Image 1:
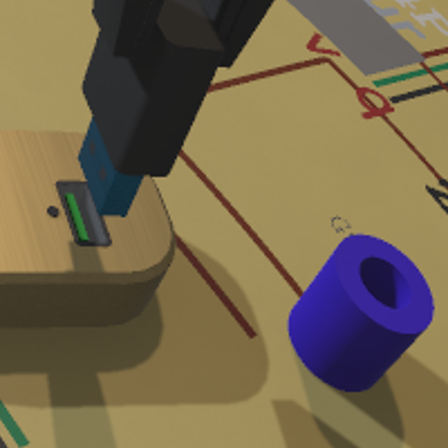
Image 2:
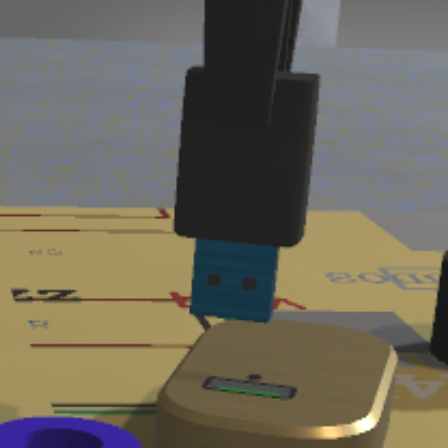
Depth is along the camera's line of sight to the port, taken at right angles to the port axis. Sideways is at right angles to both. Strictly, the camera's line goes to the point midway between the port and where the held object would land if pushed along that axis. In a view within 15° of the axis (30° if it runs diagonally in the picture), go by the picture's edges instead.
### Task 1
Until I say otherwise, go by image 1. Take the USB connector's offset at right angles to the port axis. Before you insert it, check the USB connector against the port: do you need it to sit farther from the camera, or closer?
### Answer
Farther
